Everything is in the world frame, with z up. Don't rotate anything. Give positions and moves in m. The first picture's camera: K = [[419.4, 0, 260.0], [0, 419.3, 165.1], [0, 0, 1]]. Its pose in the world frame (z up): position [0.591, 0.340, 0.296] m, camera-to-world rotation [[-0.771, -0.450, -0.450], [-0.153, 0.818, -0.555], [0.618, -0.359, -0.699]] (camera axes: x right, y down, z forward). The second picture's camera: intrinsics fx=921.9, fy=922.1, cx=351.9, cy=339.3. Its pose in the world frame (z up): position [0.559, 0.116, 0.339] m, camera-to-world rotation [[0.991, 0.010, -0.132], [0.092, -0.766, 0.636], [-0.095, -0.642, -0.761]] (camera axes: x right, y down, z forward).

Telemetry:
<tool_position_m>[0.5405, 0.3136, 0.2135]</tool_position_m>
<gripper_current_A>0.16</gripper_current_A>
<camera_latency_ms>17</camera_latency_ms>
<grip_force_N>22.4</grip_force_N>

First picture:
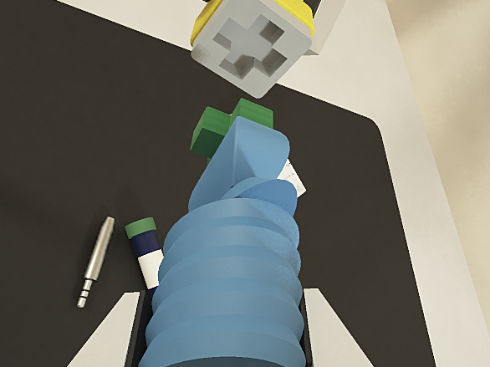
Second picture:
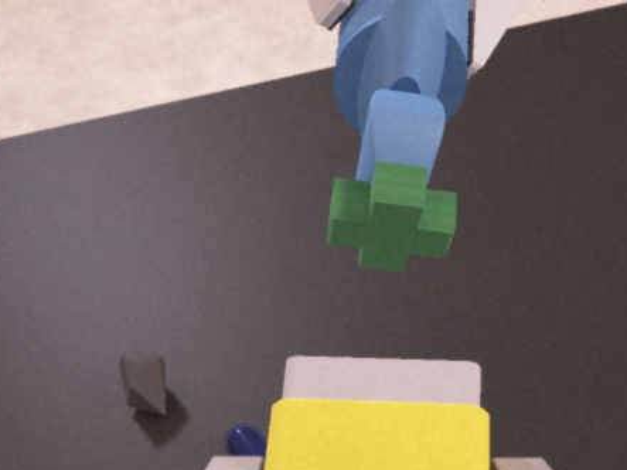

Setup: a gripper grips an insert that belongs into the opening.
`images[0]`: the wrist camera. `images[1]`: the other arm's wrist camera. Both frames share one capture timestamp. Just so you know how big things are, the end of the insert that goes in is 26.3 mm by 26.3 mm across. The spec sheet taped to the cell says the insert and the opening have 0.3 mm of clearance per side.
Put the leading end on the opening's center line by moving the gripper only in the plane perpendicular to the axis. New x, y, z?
[0.5423, 0.3124, 0.2192]
